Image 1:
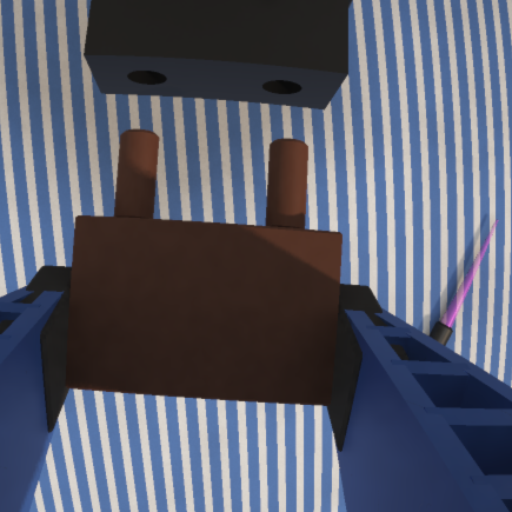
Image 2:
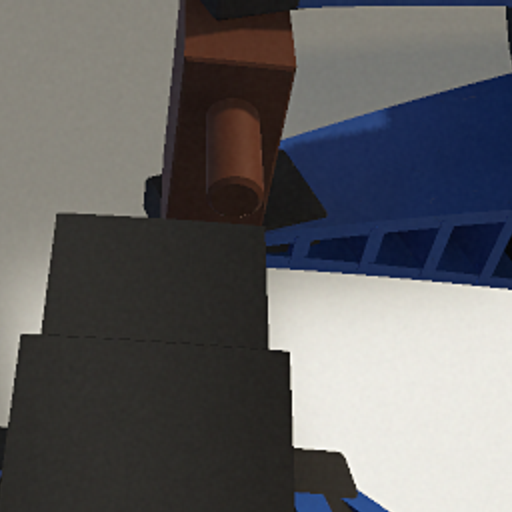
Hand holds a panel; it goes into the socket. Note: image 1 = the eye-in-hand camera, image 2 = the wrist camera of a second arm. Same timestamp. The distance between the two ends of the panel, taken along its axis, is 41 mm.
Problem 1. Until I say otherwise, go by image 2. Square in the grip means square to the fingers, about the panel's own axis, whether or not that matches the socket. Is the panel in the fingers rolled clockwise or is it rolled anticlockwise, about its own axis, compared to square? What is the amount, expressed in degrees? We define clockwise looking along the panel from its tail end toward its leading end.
0°
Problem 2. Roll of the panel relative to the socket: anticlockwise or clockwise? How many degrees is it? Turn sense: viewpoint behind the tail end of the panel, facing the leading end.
1° anticlockwise
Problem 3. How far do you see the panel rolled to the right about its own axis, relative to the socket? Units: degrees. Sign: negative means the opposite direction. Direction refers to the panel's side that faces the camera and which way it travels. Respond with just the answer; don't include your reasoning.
1
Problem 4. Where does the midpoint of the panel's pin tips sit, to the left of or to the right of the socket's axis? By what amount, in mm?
8.0 mm right
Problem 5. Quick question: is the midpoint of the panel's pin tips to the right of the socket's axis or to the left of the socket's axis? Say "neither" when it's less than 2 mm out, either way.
right
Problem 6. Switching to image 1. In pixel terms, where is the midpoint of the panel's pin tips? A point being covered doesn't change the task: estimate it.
(214, 137)
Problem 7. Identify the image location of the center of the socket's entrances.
(214, 81)
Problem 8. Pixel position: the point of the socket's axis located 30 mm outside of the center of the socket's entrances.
(203, 248)
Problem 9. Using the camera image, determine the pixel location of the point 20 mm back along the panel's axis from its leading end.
(206, 260)
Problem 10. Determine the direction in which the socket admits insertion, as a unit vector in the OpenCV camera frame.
[0.07, -1.00, -0.02]
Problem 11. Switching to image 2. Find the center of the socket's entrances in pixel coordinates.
(149, 356)
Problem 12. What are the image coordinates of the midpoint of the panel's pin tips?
(221, 272)
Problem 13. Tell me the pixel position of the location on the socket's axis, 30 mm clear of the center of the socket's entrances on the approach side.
(158, 171)
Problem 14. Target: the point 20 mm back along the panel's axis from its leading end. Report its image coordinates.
(219, 158)
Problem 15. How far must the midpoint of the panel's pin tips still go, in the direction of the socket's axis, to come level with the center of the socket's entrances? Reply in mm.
12.7 mm
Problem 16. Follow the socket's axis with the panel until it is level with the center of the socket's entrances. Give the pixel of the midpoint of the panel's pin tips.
(221, 357)
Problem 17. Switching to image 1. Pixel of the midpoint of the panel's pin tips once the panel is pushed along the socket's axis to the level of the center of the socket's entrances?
(219, 64)
